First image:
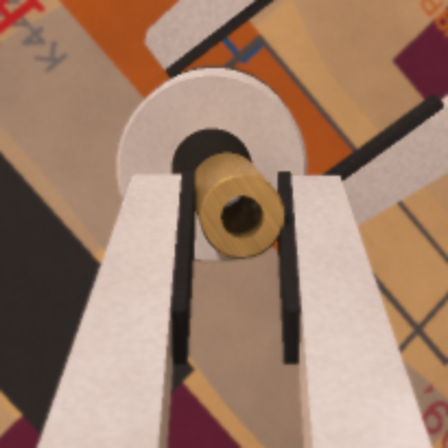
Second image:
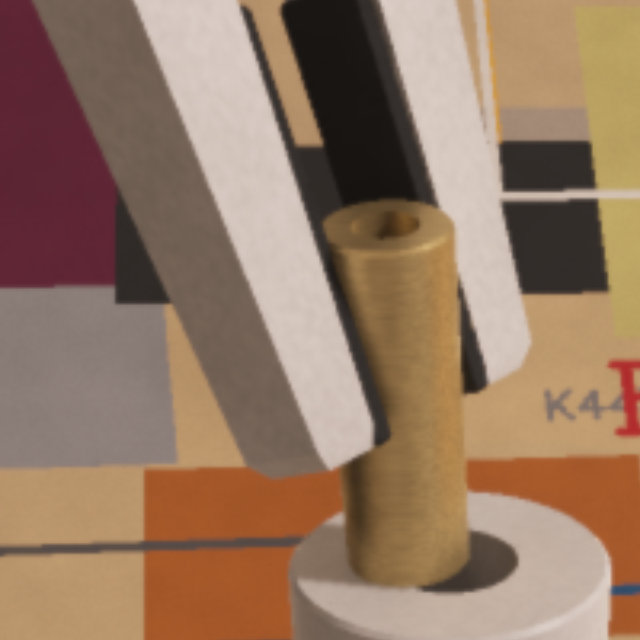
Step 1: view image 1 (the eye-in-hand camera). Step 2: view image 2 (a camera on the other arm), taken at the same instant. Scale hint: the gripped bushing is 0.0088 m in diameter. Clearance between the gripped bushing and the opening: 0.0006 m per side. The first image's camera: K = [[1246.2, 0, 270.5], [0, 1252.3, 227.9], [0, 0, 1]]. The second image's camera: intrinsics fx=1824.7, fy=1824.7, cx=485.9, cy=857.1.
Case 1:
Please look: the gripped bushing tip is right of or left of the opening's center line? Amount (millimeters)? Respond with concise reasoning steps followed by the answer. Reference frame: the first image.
Tip at (226, 189), opening at (212, 169)
Gap along the axis ≈ 0.5 mm
Pushed straight in, it lands at (226, 188)
Its miss has a component of 14.7 px right
Scale that way ≈ 8.19 px/mm
Offset = 14.7 / 8.19 = 1.8 mm
So: Right, 1.8 mm
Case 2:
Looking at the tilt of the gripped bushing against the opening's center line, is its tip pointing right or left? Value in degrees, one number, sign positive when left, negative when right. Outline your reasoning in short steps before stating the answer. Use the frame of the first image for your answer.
Tip at (226, 189)
20 mm back along its center line: (239, 211)
If it were straight, that would be at (225, 214)
The difference has a component of 14.0 px right
At about 9.42 px/mm, that's 14.0 / 9.42 = 1.5 mm
Its back end leans asin(1.5 / 20) = 4° that way, so its tip points left
So: 4
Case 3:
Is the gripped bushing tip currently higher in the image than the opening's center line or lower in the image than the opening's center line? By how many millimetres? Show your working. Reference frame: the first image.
Tip at (226, 189), opening at (212, 169)
Gap along the axis ≈ 0.5 mm
Pushed straight in, it lands at (226, 188)
Its miss has a component of 19.4 px down in the image
Scale that way ≈ 8.16 px/mm
Offset = 19.4 / 8.16 = 2.4 mm
So: Lower, 2.4 mm
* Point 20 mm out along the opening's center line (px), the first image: (208, 191)
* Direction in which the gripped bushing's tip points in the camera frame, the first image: [-0.10, -0.15, 0.98]
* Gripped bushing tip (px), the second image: (408, 554)
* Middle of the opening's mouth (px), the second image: (449, 560)
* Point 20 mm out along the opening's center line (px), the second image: (446, 287)
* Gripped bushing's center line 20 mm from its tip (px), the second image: (390, 288)
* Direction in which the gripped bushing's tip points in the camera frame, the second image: [0.03, 0.75, 0.66]
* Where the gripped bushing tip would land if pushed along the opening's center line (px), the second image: (408, 560)
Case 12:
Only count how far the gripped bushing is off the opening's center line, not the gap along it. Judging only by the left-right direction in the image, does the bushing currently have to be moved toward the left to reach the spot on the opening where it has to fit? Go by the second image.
No
